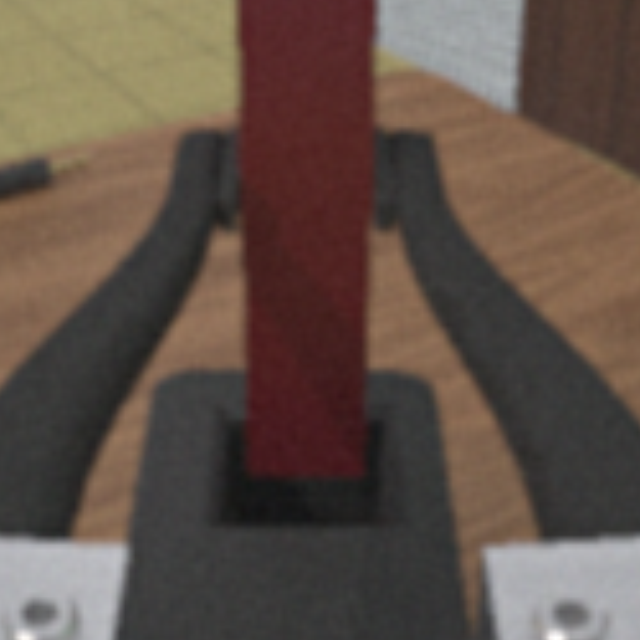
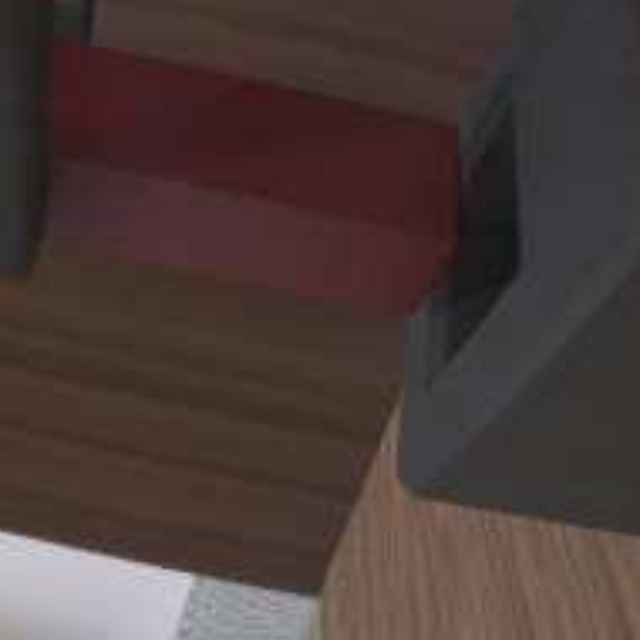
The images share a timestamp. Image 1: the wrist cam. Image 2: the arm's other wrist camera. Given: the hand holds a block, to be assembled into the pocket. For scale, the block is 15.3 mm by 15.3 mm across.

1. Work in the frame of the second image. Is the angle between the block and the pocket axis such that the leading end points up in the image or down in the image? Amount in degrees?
0 degrees
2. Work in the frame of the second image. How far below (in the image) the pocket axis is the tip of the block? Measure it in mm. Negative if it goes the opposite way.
0.0
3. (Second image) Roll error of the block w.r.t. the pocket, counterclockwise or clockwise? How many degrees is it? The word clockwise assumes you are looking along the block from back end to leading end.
0 degrees
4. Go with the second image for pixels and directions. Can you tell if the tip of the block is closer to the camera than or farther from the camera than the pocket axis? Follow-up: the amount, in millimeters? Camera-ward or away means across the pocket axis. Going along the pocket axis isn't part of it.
0.0 mm
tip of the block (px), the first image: (305, 442)
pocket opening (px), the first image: (305, 462)
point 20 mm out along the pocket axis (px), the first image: (306, 348)
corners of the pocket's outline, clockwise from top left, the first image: (227, 410), (384, 411), (393, 518), (217, 517)
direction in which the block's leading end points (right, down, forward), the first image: [-0.01, 0.94, 0.35]
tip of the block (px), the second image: (438, 224)
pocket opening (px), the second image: (470, 231)
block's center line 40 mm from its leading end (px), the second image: (77, 145)
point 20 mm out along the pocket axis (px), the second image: (295, 191)
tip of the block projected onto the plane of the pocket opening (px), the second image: (470, 231)
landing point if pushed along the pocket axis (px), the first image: (305, 462)
